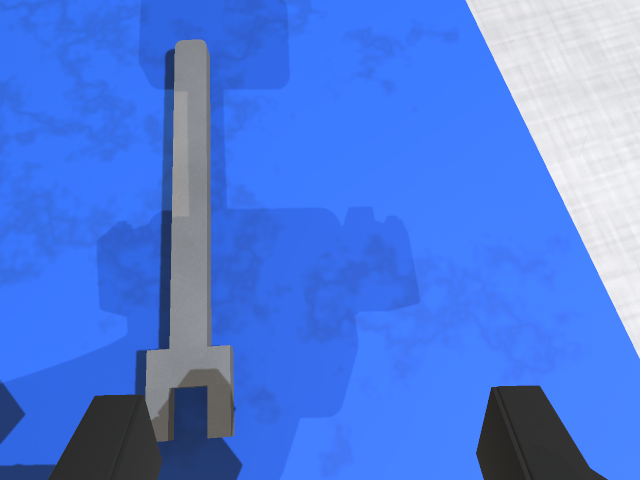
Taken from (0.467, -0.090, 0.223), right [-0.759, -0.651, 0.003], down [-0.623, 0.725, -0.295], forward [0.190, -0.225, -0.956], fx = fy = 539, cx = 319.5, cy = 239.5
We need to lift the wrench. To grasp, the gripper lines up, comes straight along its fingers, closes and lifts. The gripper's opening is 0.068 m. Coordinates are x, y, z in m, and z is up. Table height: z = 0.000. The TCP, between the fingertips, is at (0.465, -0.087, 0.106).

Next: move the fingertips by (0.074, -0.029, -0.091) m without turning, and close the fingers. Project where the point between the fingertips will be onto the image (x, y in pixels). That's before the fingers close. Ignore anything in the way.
(226, 235)

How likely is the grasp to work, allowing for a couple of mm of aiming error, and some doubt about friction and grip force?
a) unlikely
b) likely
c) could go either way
b

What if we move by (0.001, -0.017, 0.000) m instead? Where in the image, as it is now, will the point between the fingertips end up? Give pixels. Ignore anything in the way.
(368, 358)

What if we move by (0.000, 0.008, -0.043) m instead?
(298, 444)
